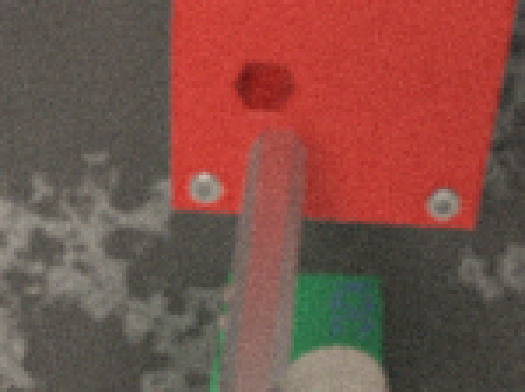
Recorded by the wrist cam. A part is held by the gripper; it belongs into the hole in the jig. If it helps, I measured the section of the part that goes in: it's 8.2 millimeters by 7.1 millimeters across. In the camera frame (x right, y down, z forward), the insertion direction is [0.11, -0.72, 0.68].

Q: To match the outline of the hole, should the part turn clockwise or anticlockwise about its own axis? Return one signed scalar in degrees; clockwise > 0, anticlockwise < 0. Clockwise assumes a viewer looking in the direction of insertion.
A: 0

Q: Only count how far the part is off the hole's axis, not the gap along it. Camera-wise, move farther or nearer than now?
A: Nearer

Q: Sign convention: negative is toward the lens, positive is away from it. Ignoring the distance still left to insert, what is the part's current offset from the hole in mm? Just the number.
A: 2.6
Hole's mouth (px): [263, 90]
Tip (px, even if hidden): [277, 148]
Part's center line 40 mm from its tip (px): [257, 330]
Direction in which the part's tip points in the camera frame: [0.11, -0.72, 0.68]
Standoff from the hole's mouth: 10.6 mm
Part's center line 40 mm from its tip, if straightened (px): [258, 330]
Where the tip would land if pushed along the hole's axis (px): [281, 107]
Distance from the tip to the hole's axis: 3.9 mm
